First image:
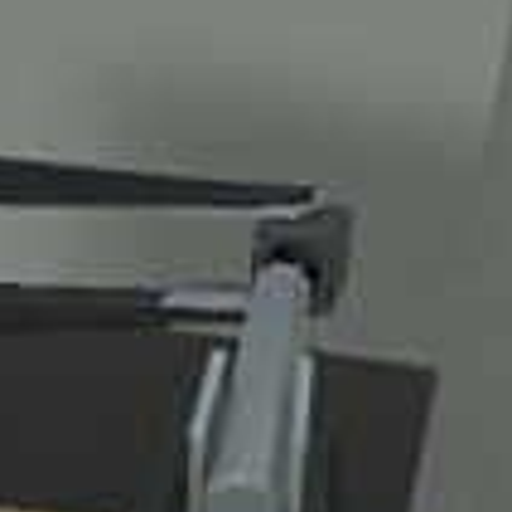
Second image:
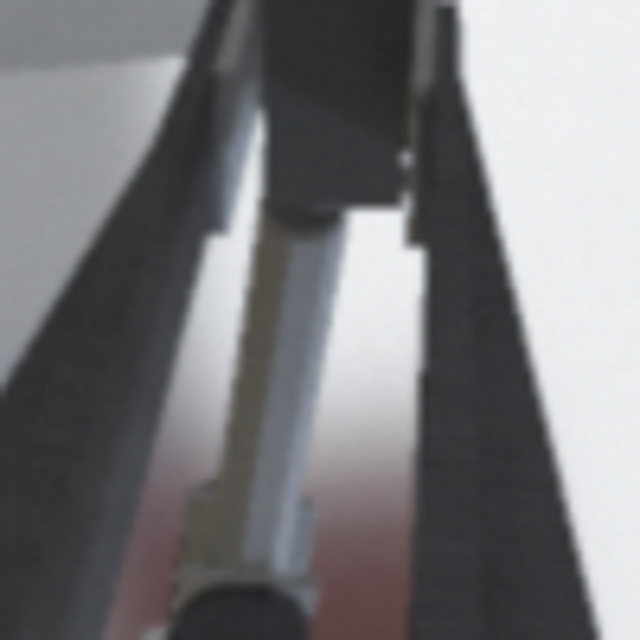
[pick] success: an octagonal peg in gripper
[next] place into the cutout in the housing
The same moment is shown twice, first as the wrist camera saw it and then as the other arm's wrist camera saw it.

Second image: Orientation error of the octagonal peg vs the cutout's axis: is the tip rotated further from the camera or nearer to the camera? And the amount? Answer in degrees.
nearer, 5.7°

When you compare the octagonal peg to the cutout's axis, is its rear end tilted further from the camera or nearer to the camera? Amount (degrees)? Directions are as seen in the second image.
further, 5.7°

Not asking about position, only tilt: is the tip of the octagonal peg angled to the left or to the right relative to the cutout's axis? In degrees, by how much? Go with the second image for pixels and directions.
right, 5.1°

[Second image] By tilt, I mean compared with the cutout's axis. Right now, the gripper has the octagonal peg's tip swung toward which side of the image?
Right
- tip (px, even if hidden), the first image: (281, 288)
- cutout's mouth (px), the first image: (291, 270)
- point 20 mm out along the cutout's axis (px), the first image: (273, 297)
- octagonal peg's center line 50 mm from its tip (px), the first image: (261, 407)
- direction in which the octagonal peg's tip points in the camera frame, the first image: [0.10, -0.33, 0.94]
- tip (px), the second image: (304, 205)
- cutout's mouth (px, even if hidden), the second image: (330, 170)
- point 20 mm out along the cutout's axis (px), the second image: (321, 328)
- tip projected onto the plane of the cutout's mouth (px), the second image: (306, 175)
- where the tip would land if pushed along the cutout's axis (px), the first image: (284, 284)
